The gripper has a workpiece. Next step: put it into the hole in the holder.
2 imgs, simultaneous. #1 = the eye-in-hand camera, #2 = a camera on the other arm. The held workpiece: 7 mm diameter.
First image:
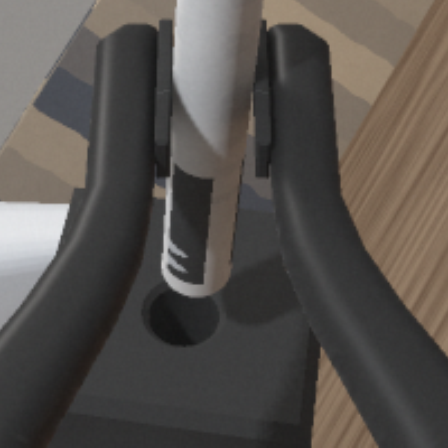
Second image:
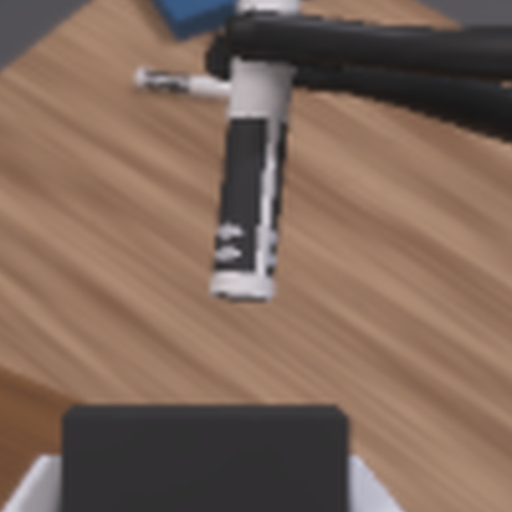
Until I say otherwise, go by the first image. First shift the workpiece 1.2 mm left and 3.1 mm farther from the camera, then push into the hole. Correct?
No. Tilt the workpiece's back end 6° farther from the camera, pivoting on its tip. Then make that move, and slide it straight in.

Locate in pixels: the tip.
(196, 266)

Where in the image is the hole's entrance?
(184, 311)

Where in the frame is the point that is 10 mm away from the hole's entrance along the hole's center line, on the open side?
(185, 252)

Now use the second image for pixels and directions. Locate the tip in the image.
(241, 298)

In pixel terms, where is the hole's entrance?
(215, 403)

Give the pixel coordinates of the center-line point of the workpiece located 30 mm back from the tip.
(265, 45)

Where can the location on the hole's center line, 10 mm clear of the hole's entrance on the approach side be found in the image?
(215, 313)

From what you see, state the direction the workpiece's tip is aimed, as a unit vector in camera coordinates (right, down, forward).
[-0.10, 0.99, -0.01]

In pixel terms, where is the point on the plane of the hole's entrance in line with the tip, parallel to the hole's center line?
(241, 403)

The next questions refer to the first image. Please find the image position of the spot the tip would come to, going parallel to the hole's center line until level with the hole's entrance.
(194, 336)

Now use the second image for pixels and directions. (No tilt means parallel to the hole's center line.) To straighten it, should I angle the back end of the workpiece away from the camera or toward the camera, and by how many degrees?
Toward the camera, 3 degrees

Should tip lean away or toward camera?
away
